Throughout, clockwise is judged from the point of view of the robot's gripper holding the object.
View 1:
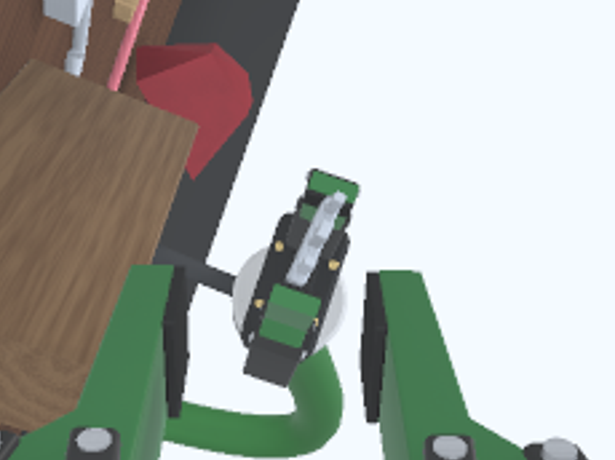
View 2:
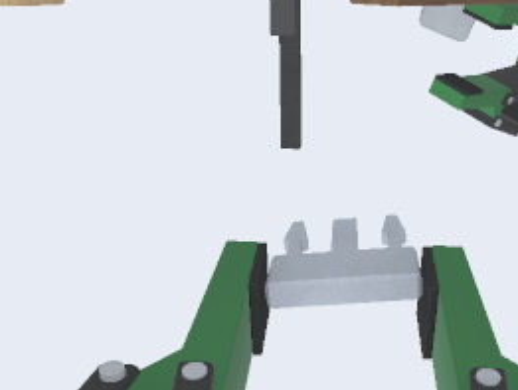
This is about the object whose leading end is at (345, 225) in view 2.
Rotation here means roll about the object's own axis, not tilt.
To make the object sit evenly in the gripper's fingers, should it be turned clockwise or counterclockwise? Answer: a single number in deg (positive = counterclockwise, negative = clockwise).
-6
